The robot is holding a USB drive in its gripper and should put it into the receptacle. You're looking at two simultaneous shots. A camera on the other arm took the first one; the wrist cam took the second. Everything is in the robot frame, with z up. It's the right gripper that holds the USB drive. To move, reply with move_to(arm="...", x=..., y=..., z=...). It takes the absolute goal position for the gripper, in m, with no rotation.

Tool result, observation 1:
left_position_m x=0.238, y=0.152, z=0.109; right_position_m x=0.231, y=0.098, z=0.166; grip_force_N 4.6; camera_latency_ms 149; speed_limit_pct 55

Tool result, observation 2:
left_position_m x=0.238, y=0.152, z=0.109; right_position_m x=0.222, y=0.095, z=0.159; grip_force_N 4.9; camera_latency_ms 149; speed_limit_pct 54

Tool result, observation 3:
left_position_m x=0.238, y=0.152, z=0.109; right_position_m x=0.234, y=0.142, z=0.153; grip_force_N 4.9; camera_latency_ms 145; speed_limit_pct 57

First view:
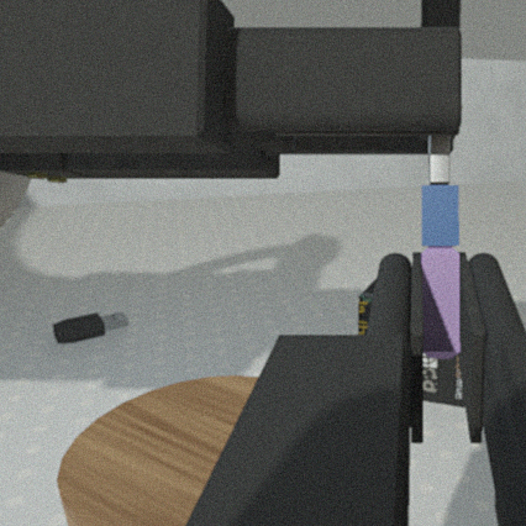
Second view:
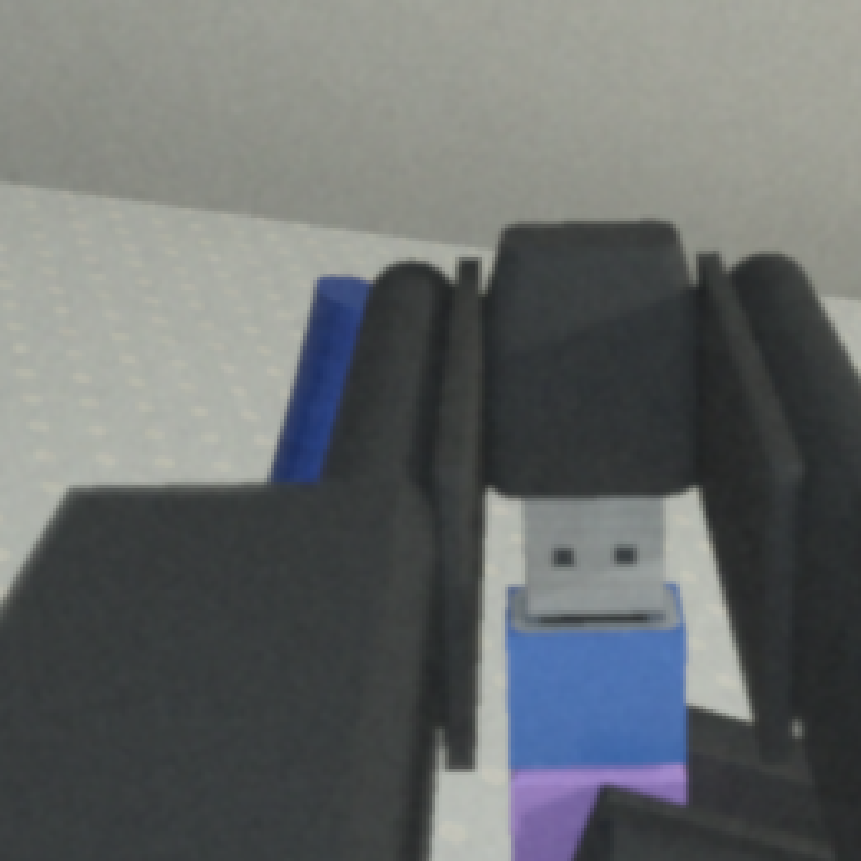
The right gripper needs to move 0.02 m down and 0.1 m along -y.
move_to(arm="right", x=0.234, y=0.042, z=0.133)
